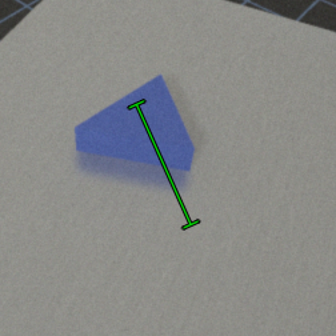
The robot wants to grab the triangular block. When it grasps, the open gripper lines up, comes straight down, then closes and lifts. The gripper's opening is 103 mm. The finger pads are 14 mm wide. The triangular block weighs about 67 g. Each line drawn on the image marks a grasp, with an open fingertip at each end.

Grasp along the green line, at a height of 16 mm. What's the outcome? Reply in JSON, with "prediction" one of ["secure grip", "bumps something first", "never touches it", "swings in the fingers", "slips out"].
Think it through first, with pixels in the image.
Open fingertips: (136, 104) and (190, 224)
Way in: a finger hits the triangular block at (143, 91).
Answer: {"prediction": "bumps something first"}
